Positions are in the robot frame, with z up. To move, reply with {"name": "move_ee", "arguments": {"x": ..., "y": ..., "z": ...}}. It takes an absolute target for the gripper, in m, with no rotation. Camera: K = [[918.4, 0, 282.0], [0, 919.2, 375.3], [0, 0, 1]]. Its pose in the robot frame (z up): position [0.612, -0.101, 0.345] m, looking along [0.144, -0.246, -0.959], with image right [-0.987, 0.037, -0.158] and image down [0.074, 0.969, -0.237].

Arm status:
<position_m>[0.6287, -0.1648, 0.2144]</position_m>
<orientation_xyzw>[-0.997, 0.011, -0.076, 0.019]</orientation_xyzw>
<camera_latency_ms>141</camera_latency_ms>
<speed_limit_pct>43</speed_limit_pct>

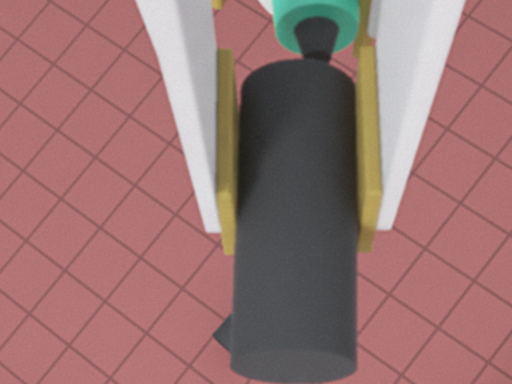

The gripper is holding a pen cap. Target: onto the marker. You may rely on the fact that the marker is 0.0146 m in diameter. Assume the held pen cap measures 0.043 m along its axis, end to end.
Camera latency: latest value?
141 ms
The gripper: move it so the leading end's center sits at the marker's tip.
{"name": "move_ee", "arguments": {"x": 0.6260, "y": -0.1731, "z": 0.2098}}
